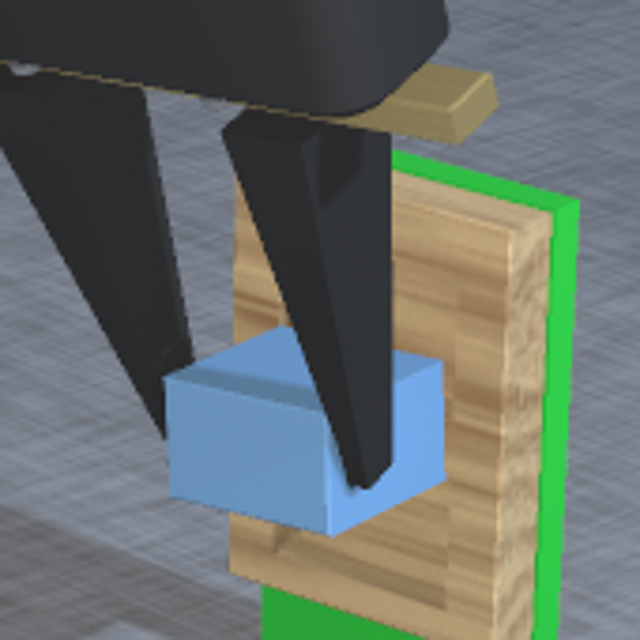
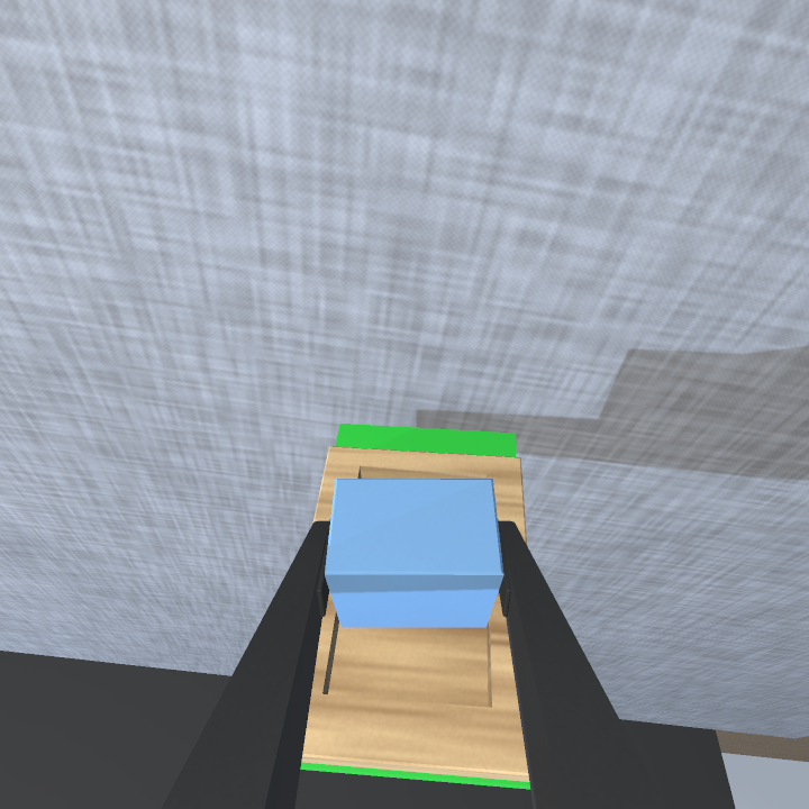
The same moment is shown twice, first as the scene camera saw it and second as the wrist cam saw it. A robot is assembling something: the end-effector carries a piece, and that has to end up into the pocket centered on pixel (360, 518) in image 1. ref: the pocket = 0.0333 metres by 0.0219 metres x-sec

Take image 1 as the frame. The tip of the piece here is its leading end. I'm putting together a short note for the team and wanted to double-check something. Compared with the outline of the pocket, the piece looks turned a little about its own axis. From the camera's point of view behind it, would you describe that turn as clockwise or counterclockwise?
Counterclockwise

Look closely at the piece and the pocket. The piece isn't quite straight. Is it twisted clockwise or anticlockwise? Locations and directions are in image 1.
anticlockwise

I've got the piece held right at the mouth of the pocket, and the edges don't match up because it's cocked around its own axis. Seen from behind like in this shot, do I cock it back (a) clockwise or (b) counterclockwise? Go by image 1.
a

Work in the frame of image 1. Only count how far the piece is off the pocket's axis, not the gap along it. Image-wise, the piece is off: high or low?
High

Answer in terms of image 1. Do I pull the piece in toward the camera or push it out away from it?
Push it out away from the camera, 11.4 mm.
